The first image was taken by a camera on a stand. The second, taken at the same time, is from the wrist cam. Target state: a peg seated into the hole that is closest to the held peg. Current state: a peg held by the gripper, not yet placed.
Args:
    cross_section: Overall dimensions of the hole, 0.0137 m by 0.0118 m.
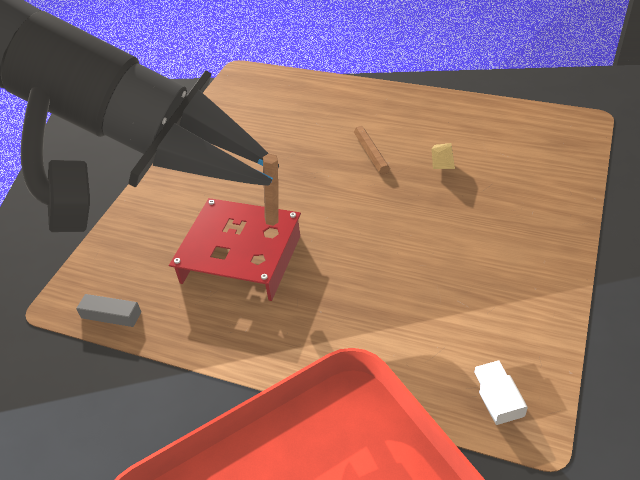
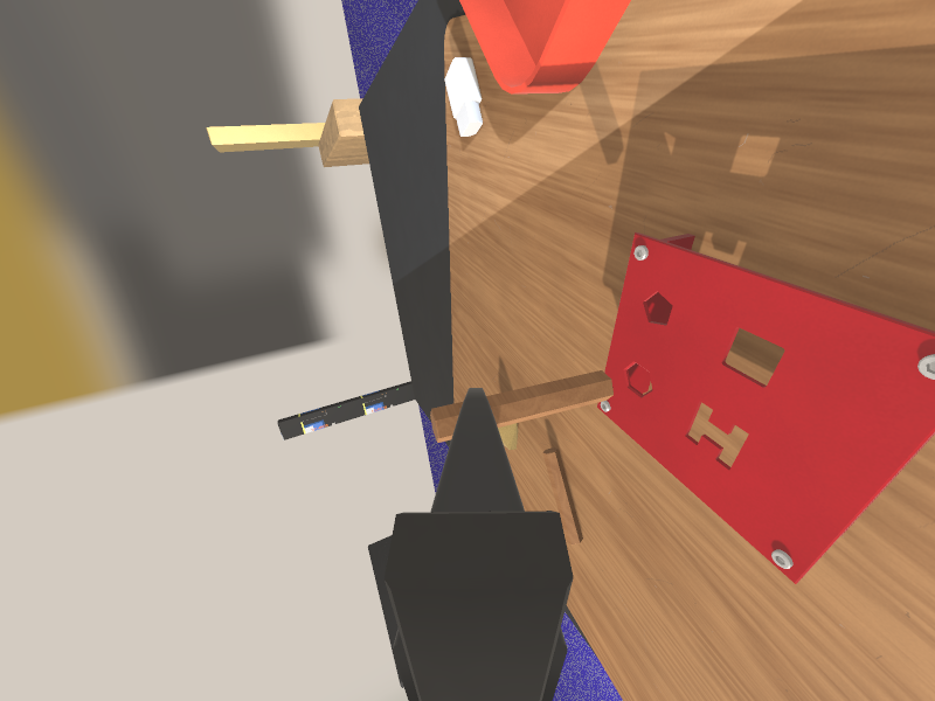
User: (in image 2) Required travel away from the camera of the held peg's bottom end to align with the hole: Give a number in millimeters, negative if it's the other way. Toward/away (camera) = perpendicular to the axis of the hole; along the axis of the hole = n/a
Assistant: -1
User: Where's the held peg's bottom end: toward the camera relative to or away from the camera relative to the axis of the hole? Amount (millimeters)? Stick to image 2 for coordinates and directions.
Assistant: away, 1 mm
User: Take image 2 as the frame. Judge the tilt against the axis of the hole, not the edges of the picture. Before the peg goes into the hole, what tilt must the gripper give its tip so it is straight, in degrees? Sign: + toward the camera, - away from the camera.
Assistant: -4°
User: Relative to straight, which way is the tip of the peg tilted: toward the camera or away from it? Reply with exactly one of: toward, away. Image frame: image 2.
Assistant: toward
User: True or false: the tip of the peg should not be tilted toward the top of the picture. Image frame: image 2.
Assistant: False
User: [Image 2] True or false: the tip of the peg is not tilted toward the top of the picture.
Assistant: True
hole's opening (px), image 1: (271, 232)
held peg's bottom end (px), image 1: (271, 220)
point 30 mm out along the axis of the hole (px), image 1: (266, 206)
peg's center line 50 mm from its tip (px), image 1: (270, 176)
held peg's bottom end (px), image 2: (604, 385)
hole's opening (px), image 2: (637, 379)
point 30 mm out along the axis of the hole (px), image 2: (576, 402)
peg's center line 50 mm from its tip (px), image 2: (483, 414)
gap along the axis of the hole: 14 mm
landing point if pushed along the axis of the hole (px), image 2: (632, 375)
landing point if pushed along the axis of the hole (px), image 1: (273, 233)
